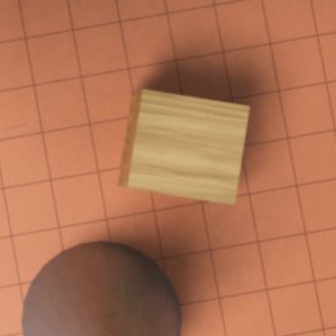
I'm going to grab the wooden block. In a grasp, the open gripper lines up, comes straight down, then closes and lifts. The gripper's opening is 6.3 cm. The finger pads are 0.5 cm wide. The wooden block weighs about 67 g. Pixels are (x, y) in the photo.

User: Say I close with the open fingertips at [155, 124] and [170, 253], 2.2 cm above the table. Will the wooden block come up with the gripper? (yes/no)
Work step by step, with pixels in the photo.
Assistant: Way in: a finger hits the wooden block at [160, 121].
Answer: no
